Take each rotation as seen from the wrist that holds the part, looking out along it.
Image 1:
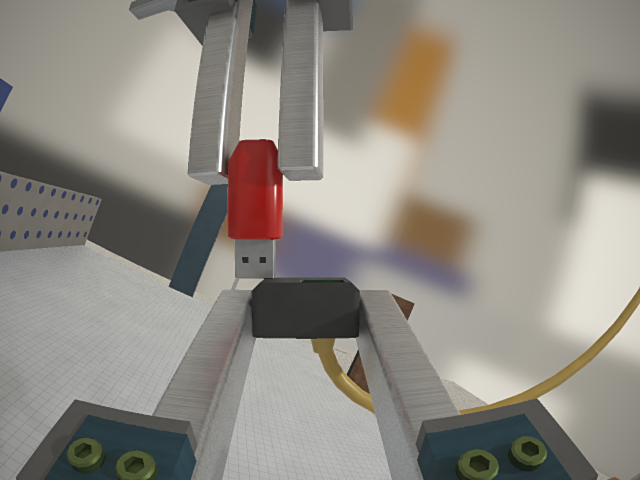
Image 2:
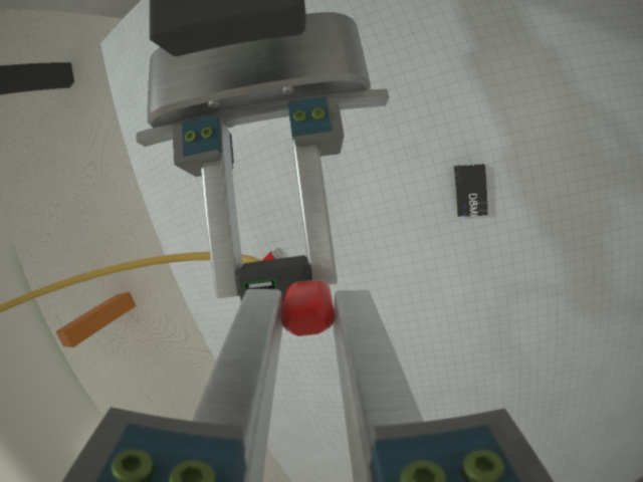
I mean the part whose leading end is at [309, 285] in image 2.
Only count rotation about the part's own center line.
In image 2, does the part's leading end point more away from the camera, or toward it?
Away

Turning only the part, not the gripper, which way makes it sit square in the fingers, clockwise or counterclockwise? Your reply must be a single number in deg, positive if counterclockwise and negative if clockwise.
-7.7
